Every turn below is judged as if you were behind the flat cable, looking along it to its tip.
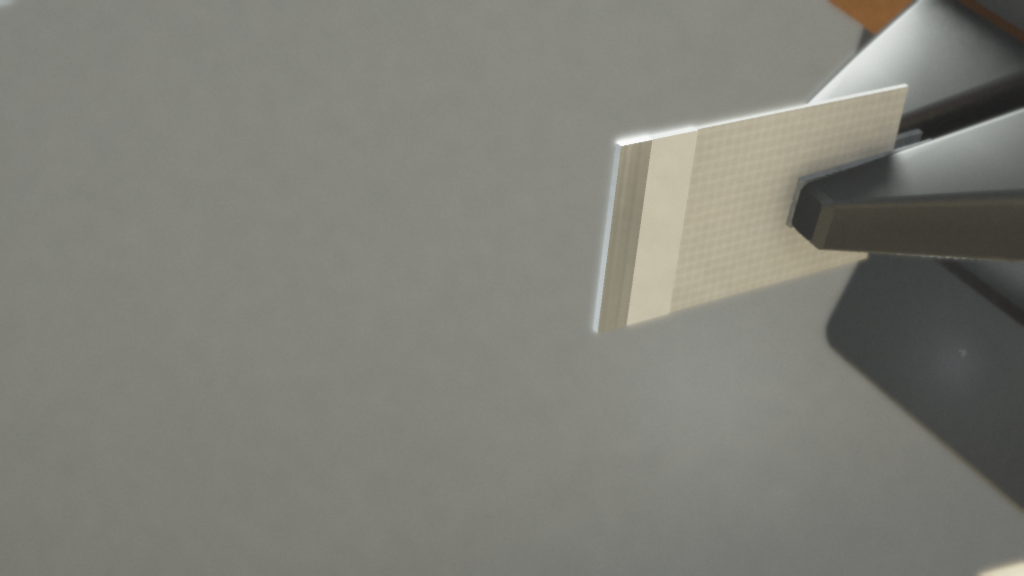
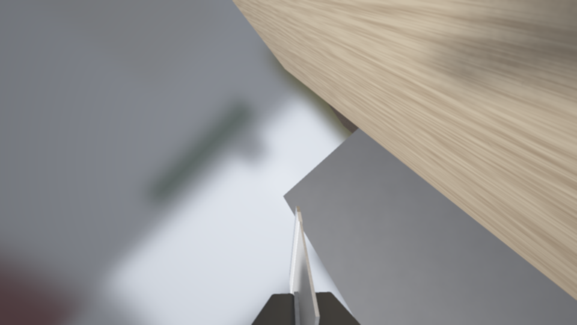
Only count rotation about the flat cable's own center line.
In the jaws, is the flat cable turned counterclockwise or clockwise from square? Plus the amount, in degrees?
7.1 degrees clockwise
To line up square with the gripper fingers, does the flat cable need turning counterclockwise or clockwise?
Counterclockwise
